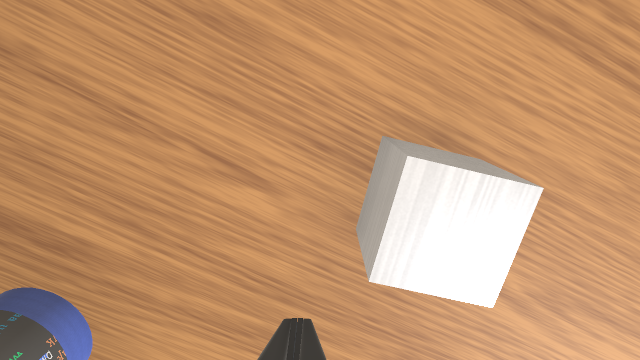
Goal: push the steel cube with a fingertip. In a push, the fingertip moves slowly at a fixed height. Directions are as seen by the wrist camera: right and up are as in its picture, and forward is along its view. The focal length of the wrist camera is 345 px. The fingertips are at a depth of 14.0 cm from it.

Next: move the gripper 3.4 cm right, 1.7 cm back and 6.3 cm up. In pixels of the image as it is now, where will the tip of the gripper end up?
(390, 166)

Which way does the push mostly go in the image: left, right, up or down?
up

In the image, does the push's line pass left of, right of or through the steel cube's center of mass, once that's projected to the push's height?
Left of it

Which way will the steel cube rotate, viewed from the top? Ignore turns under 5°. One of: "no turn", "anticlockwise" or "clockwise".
clockwise
